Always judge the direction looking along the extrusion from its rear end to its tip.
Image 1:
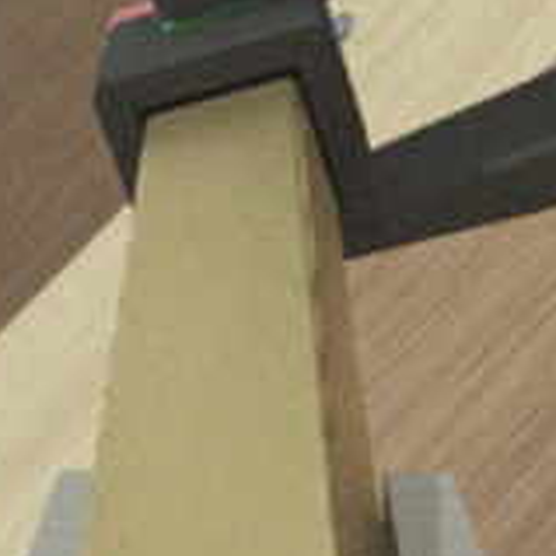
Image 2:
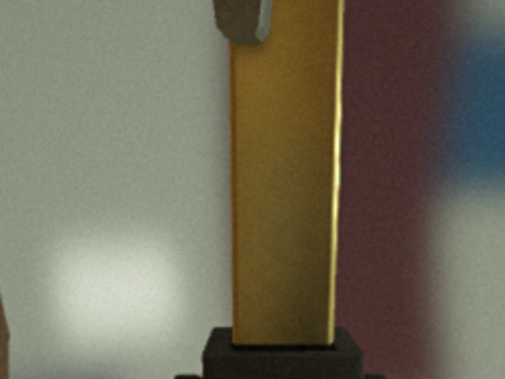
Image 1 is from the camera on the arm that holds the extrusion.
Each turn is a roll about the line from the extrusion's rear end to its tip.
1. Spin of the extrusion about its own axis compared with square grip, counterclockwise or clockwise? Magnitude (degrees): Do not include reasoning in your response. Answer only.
17° counterclockwise
